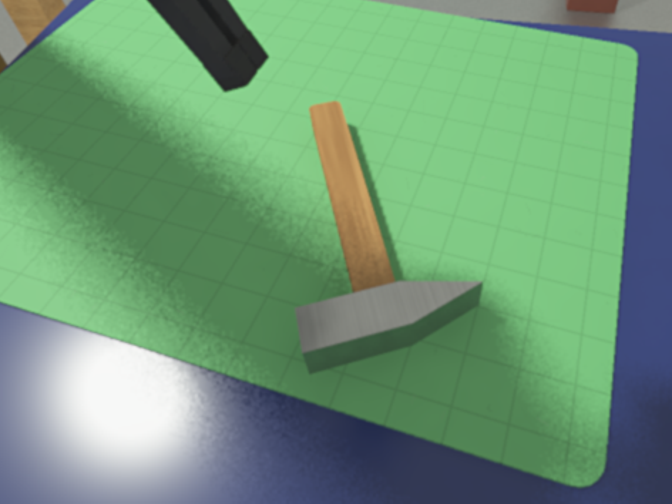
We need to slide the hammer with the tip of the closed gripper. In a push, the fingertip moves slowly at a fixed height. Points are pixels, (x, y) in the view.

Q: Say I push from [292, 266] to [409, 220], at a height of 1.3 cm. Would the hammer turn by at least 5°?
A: Yes.
